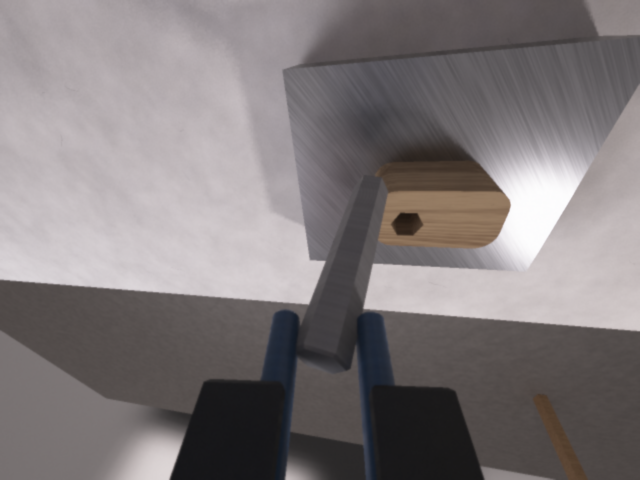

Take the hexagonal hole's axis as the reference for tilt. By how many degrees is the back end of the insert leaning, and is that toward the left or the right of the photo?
10°, toward the left.

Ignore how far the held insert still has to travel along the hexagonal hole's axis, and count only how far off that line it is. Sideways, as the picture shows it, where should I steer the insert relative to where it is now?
Further right

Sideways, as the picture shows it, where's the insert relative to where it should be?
Too far left

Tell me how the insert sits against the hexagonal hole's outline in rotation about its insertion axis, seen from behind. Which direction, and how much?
Clockwise, 5 degrees

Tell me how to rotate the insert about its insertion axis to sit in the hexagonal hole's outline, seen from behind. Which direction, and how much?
Counterclockwise, 5 degrees

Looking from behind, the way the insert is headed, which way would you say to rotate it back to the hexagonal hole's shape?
Counterclockwise.

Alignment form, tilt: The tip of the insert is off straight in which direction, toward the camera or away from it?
The tip is off straight by 5° toward the camera.

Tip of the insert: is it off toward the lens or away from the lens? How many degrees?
Toward the lens, 5°

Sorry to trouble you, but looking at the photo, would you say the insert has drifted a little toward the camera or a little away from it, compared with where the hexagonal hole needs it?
toward
